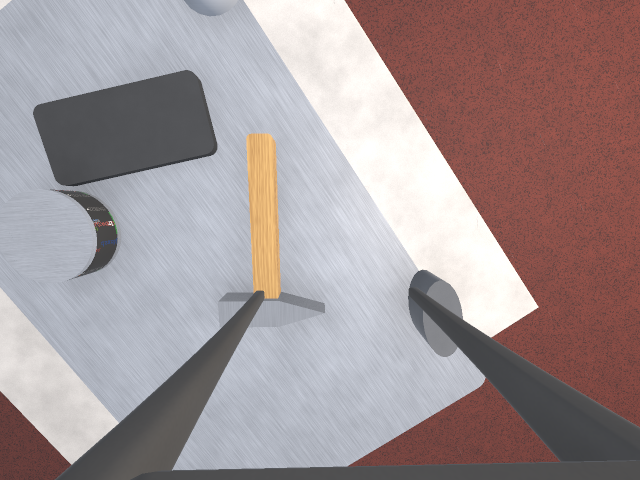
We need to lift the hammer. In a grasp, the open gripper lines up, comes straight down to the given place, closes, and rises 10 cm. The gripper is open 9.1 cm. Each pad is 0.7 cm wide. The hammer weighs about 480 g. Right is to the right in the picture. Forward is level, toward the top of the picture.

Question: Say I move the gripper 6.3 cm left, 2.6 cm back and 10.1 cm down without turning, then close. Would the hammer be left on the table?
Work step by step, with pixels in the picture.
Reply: Open fingertips: (224, 286) and (313, 284)
Their height above the table: 0.8 cm
Way in: clear.
The fingers overlap it by 1.1 cm from their tips.
Width at the pads: 2.3 cm
Once gripped, the pads press on it head-on.
Weight: about 480 g
Center of mass: (264, 300), 1.5 cm horizontally from the middle of where it's gripped
The pads can hold that.
Answer: No.
